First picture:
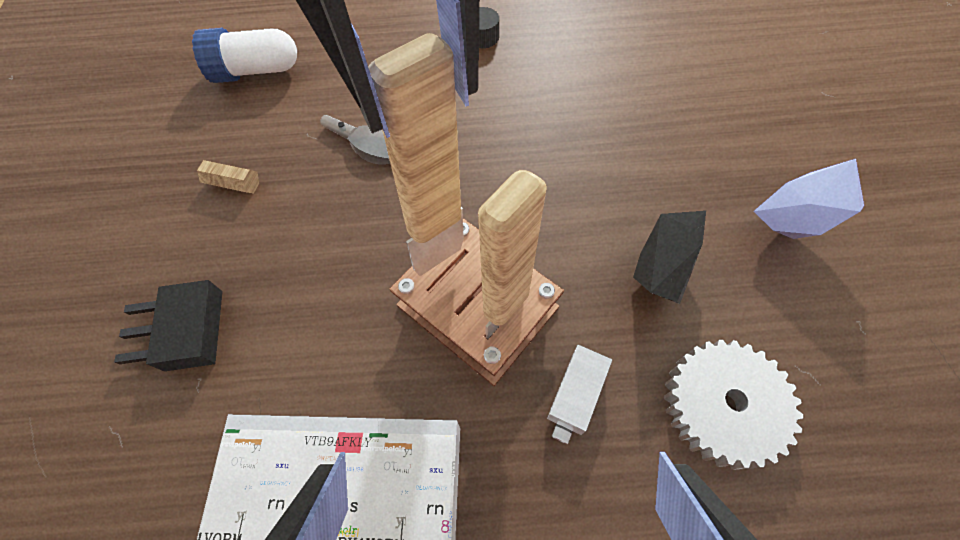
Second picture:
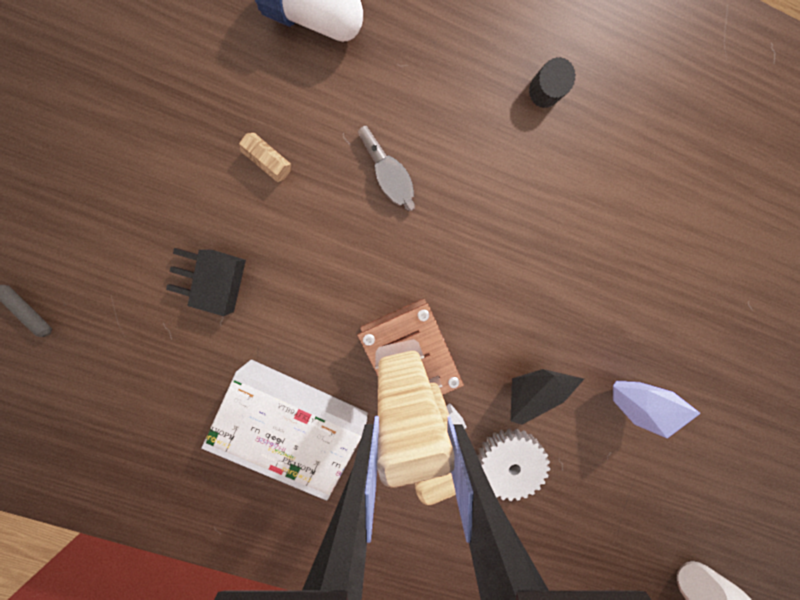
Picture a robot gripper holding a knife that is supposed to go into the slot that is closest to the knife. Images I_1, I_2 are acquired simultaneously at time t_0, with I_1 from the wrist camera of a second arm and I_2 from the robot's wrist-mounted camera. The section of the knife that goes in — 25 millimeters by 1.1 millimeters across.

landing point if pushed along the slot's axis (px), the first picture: [442, 271]
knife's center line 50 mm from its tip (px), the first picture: [430, 193]
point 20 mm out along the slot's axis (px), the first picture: [443, 249]
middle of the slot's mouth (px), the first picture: [447, 270]
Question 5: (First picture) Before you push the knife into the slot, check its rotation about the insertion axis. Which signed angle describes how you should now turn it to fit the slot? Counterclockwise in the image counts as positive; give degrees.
+12°
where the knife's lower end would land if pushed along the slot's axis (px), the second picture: [396, 339]
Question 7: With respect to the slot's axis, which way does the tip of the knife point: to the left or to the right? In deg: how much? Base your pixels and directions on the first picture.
left, 2 deg
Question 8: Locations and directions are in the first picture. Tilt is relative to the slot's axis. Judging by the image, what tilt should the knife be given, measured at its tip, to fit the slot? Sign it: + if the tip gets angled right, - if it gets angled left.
2°
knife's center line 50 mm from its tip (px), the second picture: [402, 379]
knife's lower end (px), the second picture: [396, 343]
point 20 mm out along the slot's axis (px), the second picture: [401, 350]
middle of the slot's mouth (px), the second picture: [400, 340]
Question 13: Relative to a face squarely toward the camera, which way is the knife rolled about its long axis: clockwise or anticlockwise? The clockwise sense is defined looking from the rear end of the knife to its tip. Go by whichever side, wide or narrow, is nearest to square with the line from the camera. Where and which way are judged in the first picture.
anticlockwise
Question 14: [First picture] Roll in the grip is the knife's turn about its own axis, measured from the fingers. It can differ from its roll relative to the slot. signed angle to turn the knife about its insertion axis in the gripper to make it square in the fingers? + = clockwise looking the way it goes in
+12°
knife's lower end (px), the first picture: [440, 262]
